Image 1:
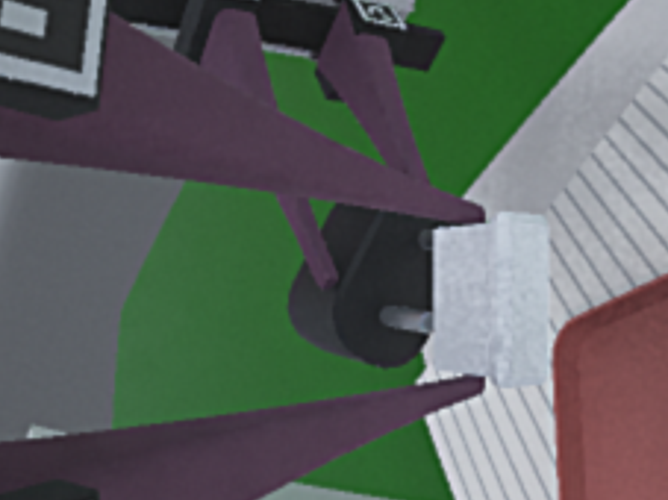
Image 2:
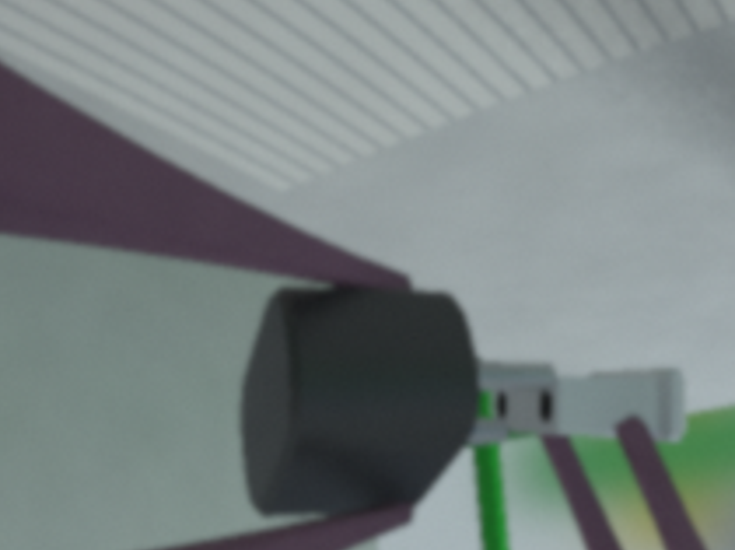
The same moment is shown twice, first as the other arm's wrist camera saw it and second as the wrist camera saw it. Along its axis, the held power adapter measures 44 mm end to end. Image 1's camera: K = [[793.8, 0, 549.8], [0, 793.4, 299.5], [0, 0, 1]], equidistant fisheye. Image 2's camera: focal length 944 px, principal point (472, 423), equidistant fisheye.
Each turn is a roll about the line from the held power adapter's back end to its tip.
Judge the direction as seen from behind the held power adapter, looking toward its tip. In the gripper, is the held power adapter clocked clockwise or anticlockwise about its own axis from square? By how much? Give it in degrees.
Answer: 28 degrees anticlockwise
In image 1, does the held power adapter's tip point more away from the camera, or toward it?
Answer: Toward
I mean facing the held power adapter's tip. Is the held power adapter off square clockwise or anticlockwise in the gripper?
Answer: Clockwise
